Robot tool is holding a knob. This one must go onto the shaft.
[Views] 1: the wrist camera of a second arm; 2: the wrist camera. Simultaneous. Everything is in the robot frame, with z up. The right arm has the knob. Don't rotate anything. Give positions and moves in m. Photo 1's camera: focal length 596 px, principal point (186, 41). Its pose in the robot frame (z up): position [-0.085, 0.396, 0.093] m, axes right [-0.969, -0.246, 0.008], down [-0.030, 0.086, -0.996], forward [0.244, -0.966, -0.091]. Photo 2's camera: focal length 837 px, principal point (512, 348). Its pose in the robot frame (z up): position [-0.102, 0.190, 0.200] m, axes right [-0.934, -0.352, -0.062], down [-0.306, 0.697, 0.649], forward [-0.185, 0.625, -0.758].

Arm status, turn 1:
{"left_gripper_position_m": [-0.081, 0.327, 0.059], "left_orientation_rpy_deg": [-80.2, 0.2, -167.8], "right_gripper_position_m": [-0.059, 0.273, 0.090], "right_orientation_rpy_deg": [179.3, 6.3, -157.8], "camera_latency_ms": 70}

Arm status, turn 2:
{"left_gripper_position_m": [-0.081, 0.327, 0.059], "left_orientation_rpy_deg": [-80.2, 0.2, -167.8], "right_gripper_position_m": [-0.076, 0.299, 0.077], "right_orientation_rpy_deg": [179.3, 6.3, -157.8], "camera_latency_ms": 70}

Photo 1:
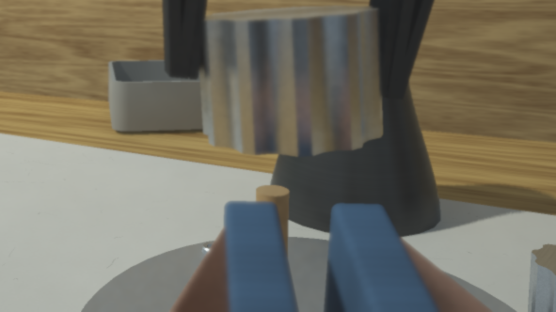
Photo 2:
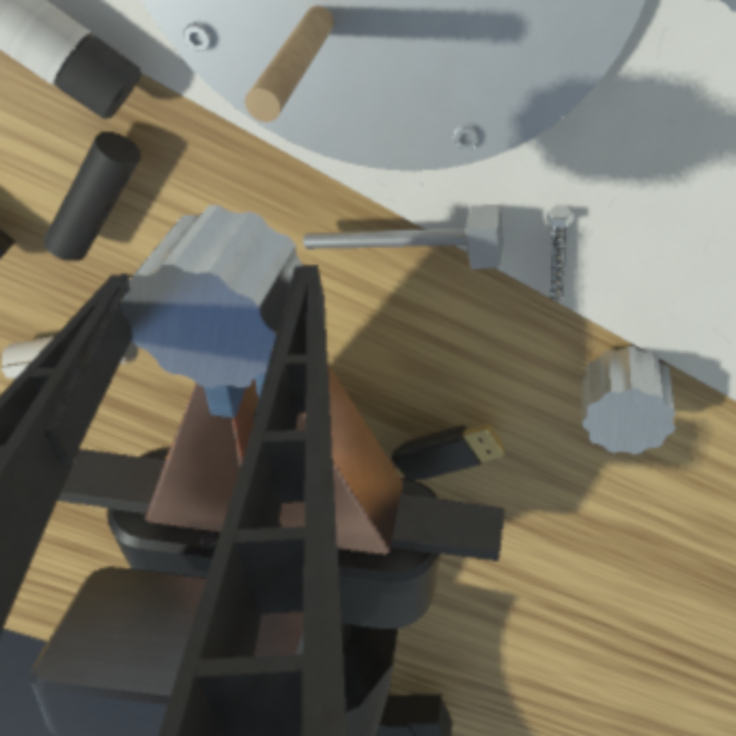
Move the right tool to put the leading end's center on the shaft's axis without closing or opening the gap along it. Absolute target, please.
[-0.071, 0.274, 0.077]
